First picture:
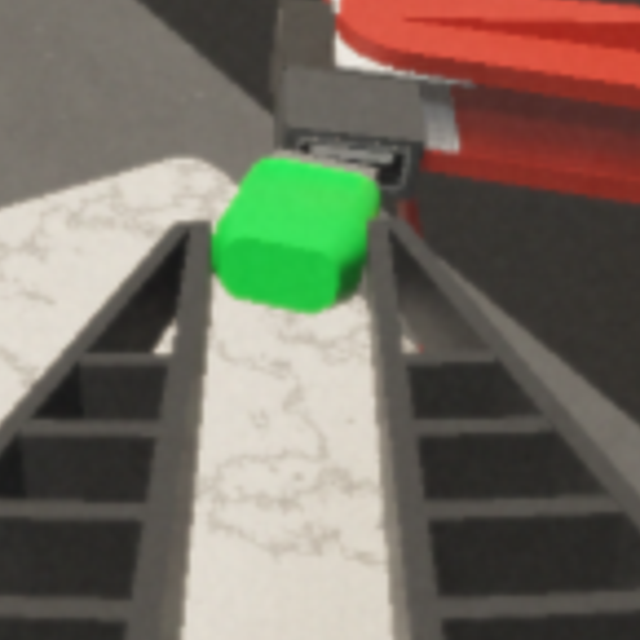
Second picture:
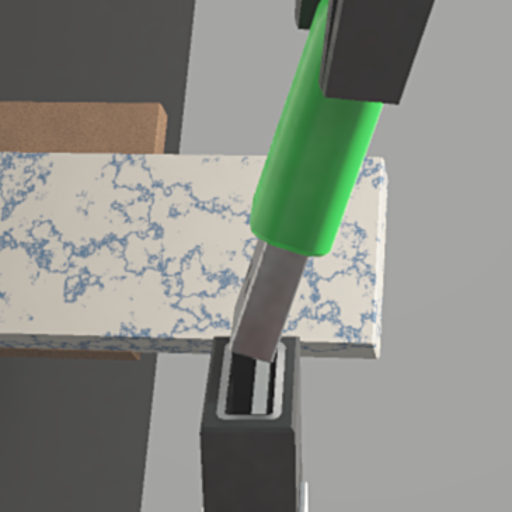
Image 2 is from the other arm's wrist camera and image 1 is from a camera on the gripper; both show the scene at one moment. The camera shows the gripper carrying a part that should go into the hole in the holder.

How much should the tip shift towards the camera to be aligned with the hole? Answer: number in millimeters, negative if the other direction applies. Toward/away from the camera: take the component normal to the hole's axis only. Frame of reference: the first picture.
-1
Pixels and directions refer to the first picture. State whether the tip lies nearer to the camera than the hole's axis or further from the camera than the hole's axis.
nearer
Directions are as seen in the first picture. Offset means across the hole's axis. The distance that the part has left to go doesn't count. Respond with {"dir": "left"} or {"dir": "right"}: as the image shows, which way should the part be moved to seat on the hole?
{"dir": "right"}
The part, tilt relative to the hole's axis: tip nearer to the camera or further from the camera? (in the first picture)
further
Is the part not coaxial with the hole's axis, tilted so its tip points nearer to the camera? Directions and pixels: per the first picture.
no
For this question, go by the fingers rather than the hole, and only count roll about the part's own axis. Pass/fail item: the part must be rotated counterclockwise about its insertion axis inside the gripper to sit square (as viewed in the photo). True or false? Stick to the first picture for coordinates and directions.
True
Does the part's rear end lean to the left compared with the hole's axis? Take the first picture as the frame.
yes
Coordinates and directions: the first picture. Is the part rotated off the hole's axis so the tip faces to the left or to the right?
right
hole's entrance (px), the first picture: (350, 164)
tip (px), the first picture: (323, 176)
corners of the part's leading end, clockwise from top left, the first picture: (276, 147), (378, 167), (371, 205), (269, 184)
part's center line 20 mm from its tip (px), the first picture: (303, 220)
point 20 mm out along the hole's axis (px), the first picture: (360, 267)
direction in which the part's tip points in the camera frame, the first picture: [0.12, -0.15, 0.98]
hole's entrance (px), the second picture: (252, 379)
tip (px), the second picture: (252, 335)
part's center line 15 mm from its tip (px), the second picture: (298, 201)
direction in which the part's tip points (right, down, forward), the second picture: [-0.32, 0.92, 0.21]
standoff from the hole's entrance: 3 mm
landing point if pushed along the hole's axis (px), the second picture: (252, 360)
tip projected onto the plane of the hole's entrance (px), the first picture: (322, 162)
